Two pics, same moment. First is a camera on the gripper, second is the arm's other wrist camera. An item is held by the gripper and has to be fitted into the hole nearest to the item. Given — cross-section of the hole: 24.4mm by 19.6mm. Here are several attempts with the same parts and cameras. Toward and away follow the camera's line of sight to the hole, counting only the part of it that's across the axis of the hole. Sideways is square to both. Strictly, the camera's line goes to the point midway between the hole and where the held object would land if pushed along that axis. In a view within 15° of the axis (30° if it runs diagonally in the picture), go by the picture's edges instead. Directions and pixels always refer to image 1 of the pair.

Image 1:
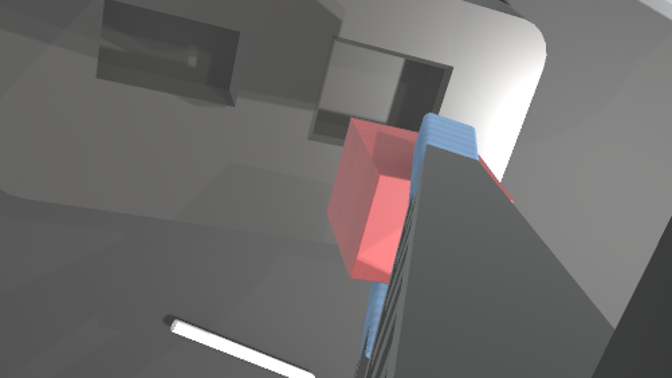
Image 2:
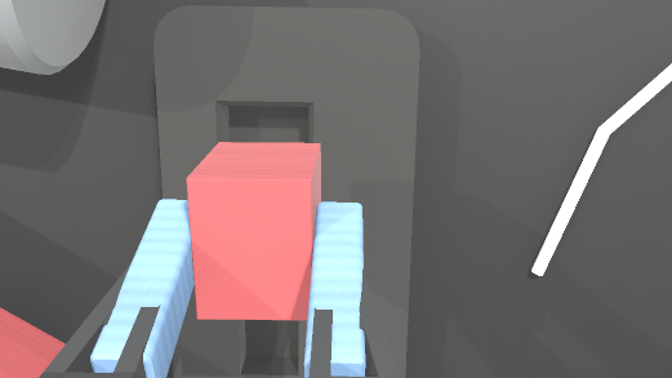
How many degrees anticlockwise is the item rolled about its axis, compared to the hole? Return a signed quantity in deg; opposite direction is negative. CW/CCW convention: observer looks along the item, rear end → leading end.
+1

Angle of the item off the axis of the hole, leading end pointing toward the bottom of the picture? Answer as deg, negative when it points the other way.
+2

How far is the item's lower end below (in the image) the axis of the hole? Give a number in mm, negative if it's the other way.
+3.4

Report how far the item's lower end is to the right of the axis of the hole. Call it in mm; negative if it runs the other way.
-4.0

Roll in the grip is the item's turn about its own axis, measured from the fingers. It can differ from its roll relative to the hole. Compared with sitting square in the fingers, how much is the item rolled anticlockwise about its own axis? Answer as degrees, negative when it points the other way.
+1
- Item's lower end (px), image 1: (398, 178)
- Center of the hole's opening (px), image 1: (380, 103)
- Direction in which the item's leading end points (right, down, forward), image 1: [-0.27, -0.57, 0.77]

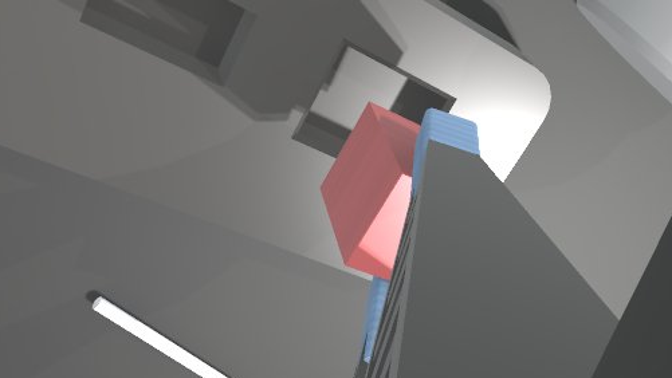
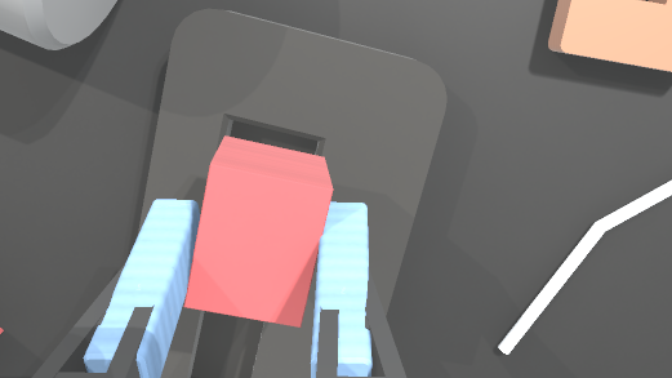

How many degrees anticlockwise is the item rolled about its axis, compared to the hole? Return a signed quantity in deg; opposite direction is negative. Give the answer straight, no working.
+1

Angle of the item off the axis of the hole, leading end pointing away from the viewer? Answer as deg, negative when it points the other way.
-2

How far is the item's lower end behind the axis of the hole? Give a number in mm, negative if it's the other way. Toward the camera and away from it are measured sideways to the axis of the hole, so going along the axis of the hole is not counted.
+1.8

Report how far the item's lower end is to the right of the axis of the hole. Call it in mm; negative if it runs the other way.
-0.9

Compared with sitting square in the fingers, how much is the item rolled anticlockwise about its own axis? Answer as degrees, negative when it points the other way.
-12
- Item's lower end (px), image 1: (398, 169)
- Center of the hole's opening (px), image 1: (375, 118)
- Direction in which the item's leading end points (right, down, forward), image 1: [-0.28, -0.66, 0.70]
